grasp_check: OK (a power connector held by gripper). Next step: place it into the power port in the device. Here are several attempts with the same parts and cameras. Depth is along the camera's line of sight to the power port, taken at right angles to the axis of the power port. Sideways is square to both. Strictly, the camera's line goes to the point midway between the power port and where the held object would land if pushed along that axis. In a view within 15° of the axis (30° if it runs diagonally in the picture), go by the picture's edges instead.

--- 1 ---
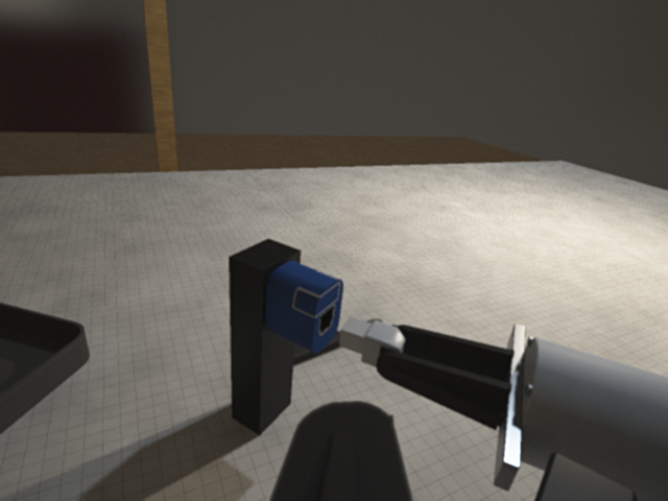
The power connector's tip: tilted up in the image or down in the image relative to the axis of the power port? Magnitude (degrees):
Down, 4.9°

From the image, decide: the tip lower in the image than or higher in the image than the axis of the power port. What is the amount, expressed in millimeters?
Lower, 1.9 mm
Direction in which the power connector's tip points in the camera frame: [-0.91, -0.25, 0.33]
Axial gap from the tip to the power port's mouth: 11.6 mm

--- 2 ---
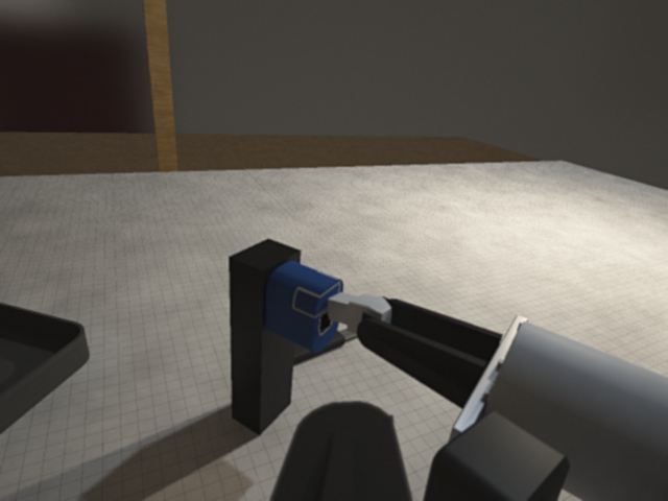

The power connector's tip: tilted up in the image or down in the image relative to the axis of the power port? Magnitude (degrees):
Down, 6.4°

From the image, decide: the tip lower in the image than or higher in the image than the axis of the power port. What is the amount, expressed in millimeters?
Higher, 8.7 mm
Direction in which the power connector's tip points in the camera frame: [-0.83, -0.15, 0.54]
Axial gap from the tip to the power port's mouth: 1.6 mm

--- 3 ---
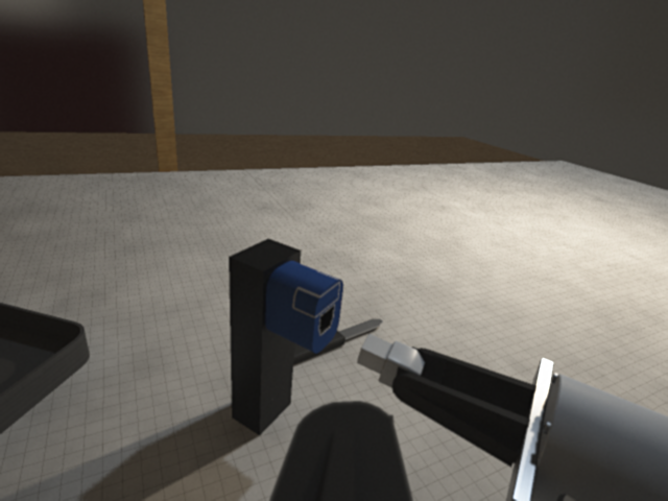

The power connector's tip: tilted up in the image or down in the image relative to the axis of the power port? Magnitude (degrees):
Up, 0.3°

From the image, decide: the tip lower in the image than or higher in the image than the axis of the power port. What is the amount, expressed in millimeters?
Lower, 6.0 mm
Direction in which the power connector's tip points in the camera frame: [-0.90, -0.36, 0.25]
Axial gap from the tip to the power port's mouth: 23.6 mm
